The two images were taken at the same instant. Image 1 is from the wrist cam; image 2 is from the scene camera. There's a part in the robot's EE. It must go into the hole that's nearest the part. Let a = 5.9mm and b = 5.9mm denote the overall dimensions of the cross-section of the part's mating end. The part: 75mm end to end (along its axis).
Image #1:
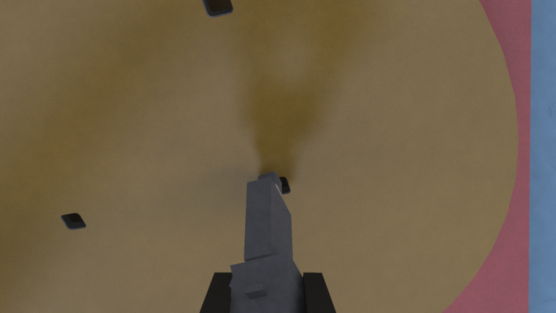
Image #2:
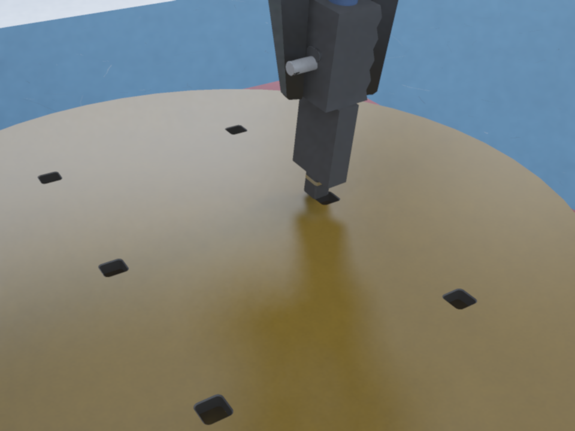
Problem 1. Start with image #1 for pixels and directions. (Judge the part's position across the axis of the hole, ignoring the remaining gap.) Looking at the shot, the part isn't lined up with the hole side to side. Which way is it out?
Left

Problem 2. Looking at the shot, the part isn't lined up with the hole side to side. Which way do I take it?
Right

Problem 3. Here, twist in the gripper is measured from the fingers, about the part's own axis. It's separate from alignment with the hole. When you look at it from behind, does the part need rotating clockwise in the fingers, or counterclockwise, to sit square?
clockwise

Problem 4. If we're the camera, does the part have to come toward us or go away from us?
away from us

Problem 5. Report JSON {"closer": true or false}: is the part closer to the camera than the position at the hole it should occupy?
{"closer": true}

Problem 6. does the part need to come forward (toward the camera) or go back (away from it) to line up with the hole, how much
back, 2.9 mm

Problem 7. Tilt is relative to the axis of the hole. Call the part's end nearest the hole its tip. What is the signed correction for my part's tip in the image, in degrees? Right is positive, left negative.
4°

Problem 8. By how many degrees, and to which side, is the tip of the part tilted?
4° to the left

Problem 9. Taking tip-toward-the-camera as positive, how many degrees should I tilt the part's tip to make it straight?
-6 degrees

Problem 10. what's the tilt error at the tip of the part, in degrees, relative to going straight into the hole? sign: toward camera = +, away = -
+6°

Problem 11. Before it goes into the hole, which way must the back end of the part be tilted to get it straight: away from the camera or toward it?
The back end must be tilted 6° toward the camera.
